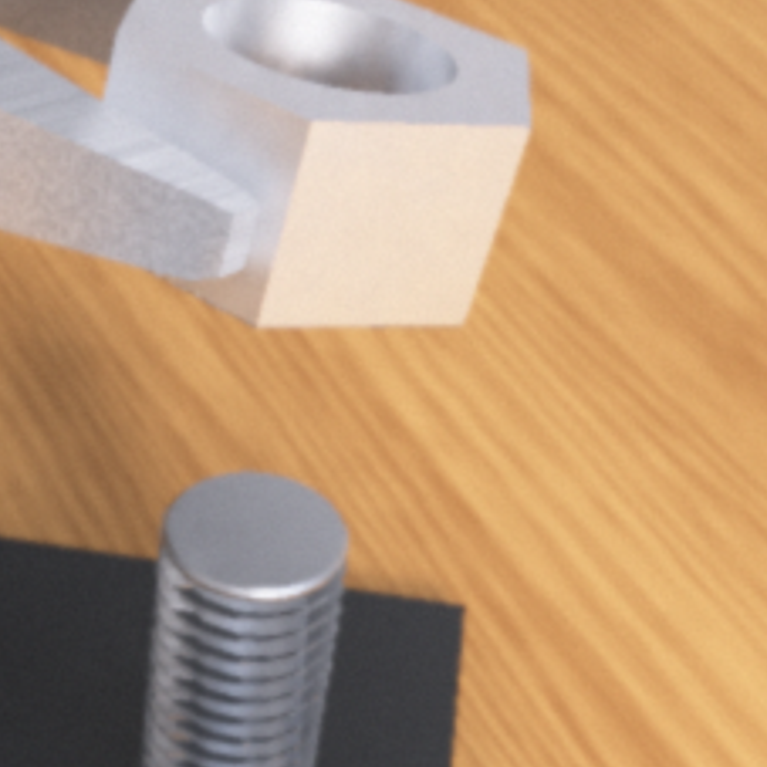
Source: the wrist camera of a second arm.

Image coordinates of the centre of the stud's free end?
(255, 529)
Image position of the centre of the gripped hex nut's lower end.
(277, 237)
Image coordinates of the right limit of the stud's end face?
(343, 538)
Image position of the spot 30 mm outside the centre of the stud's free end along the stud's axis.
(293, 218)
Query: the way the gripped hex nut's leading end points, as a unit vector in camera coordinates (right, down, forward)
[-0.15, 0.79, 0.59]
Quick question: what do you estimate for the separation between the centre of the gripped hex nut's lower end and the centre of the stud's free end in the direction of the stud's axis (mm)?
33
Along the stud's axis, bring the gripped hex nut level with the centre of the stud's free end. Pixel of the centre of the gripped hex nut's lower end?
(236, 584)
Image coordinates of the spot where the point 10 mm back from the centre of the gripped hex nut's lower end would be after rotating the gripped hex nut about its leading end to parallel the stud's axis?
(292, 105)
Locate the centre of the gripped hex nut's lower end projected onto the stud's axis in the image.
(297, 183)
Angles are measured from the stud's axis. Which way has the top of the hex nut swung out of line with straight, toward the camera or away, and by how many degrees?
Away from the camera, 10.4°
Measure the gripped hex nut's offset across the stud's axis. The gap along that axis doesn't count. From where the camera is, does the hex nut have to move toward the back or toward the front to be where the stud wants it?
back
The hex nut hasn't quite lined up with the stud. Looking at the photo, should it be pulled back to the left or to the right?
It should be pulled back to the right.
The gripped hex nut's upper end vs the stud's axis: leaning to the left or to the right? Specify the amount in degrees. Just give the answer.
8.0° right
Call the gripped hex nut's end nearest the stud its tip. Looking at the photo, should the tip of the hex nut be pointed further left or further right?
It should be pointed further right.
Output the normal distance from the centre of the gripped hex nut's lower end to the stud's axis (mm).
7
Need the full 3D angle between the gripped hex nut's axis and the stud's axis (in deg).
13.1
